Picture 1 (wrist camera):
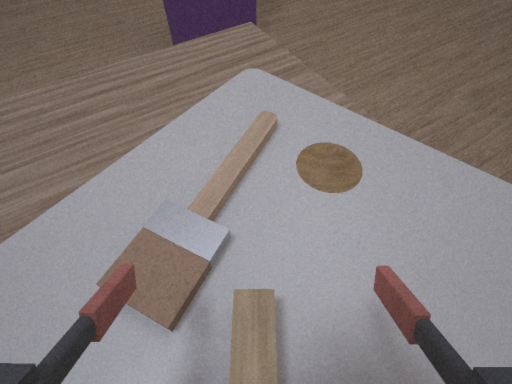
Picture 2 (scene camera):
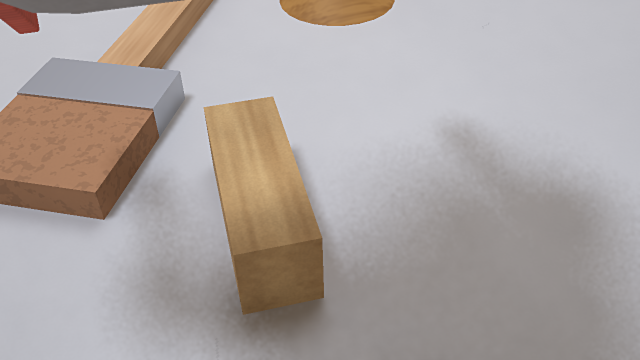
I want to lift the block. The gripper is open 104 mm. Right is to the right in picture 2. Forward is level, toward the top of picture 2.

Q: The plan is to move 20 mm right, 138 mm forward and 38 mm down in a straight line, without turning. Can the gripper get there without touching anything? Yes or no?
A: Yes
